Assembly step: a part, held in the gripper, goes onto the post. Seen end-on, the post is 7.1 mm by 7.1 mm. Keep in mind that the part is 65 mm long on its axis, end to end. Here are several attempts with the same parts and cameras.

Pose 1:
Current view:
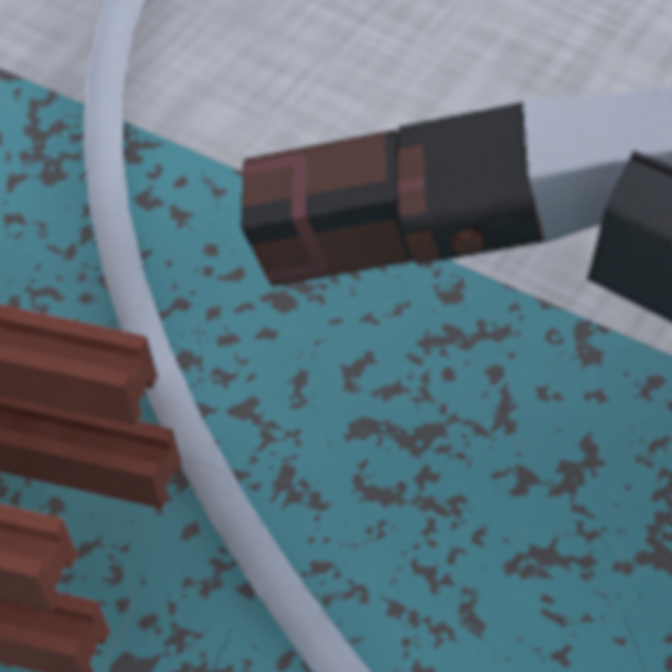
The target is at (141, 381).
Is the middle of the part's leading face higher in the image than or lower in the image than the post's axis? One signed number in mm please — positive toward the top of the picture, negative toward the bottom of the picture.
20.0
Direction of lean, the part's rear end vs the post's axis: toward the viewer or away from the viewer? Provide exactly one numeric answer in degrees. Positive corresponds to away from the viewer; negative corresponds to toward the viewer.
0
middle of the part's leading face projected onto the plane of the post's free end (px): (227, 217)

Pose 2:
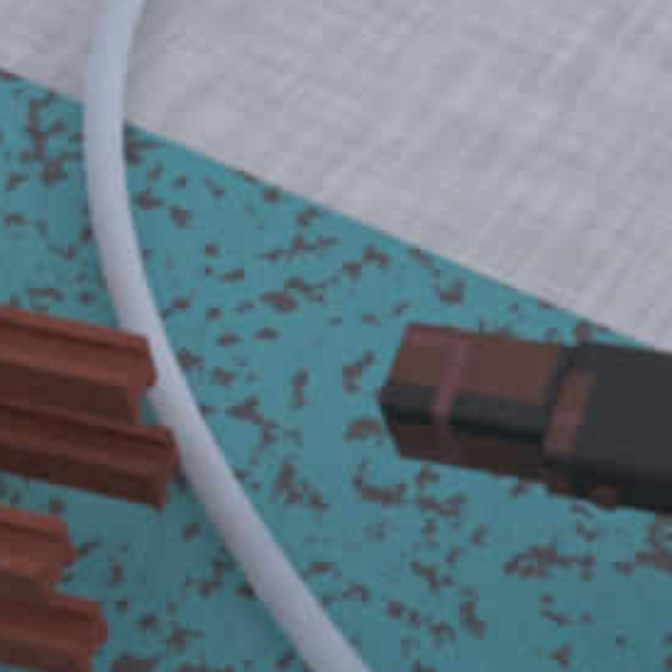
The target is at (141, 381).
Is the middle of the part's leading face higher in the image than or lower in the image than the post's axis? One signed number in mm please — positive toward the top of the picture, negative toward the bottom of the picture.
5.2
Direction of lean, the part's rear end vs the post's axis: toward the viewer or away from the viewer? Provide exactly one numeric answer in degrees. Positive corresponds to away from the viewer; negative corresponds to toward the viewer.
-10
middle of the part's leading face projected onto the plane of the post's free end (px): (162, 337)

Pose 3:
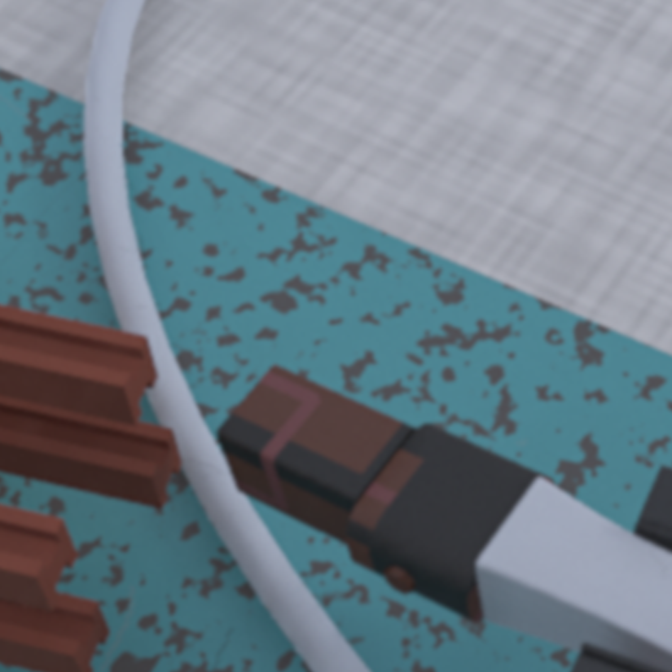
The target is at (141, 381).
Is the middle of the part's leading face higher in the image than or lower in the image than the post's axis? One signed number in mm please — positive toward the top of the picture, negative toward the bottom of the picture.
-2.3
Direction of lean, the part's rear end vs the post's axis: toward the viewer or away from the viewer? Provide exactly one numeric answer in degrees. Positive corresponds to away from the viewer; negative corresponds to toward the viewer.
-16
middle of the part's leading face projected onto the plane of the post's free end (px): (148, 404)

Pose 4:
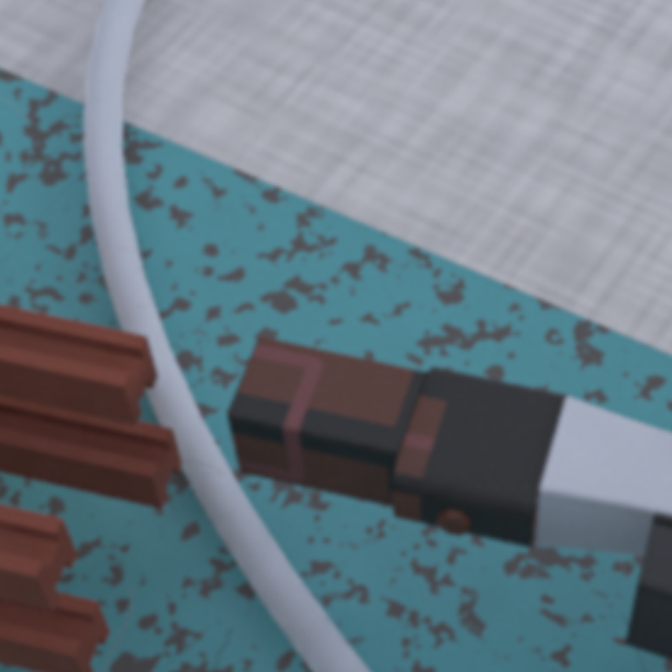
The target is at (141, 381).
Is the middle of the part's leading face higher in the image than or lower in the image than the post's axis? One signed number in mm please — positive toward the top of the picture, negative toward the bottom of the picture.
0.0
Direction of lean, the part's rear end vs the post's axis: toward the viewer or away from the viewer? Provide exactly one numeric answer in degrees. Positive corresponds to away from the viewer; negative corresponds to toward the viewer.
0
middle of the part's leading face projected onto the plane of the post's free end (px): (141, 381)

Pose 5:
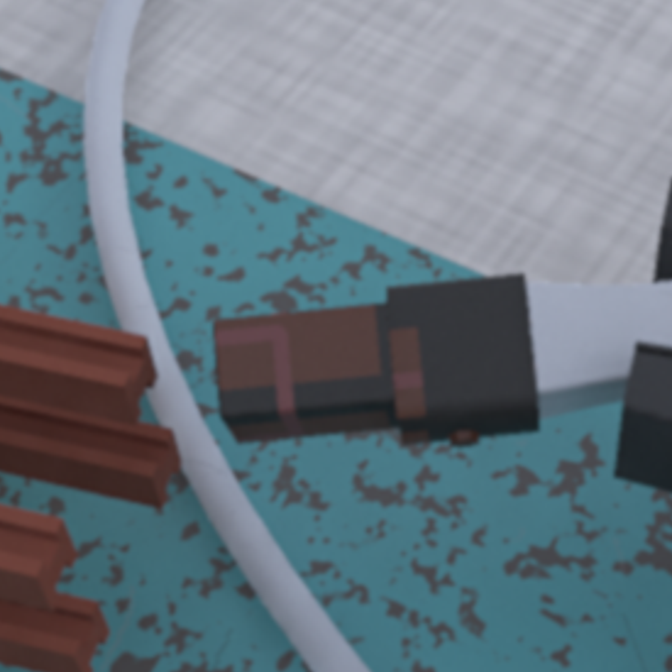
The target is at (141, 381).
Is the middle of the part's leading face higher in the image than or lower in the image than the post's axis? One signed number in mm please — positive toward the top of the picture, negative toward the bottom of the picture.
1.7
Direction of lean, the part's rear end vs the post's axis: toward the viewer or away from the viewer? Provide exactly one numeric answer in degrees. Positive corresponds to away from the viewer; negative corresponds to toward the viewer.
9
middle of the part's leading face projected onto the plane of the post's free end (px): (148, 366)

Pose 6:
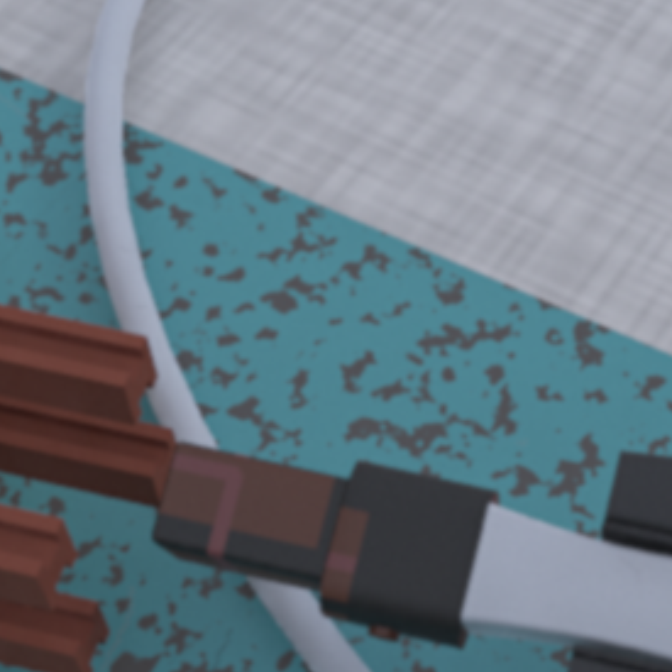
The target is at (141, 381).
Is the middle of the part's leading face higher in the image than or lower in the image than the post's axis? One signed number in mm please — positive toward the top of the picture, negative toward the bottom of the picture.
-11.8
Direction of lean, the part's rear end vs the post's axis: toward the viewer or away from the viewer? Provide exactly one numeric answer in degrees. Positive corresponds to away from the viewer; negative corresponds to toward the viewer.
0
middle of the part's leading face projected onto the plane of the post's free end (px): (112, 486)

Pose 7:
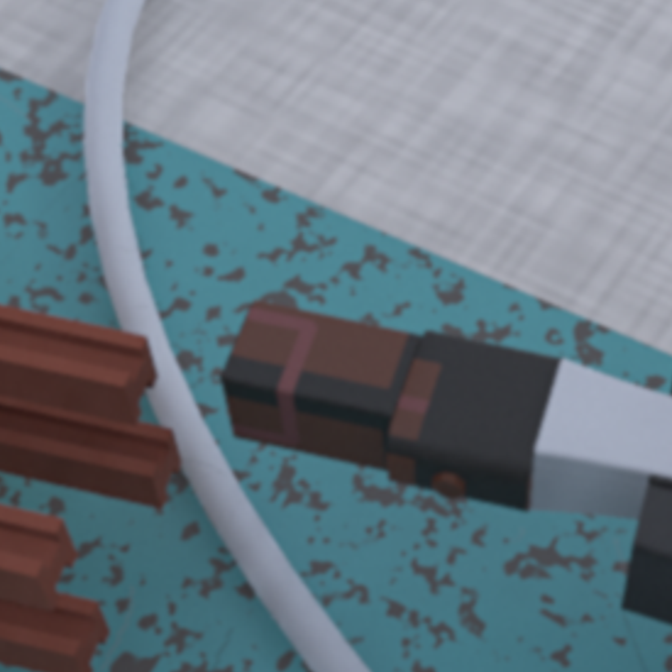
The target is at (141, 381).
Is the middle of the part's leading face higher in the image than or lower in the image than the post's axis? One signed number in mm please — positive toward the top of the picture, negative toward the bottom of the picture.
3.6
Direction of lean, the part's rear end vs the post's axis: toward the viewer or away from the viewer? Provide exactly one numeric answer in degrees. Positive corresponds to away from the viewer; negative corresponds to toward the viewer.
0
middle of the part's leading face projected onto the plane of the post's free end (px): (146, 348)

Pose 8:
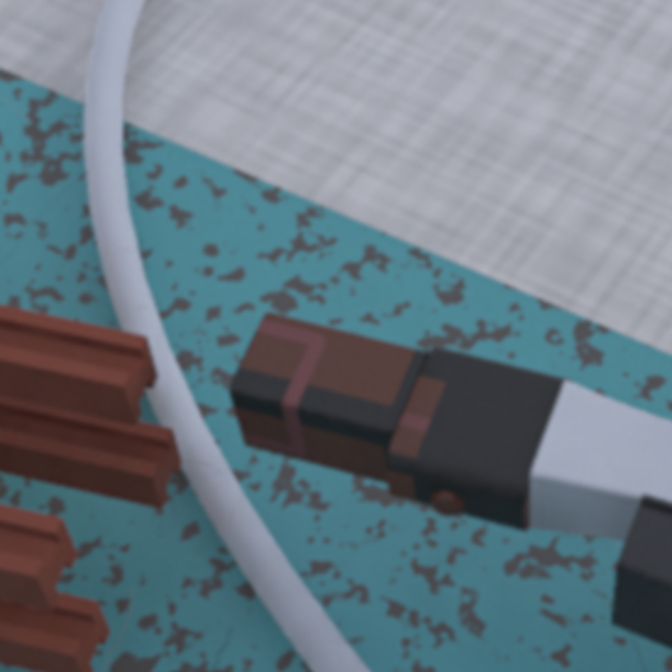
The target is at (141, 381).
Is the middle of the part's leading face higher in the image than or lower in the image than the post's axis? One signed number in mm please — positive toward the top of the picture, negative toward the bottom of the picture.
2.9
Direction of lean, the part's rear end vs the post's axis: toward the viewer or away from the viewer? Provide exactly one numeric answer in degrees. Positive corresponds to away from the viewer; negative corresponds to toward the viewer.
-4
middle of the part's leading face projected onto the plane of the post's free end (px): (153, 357)
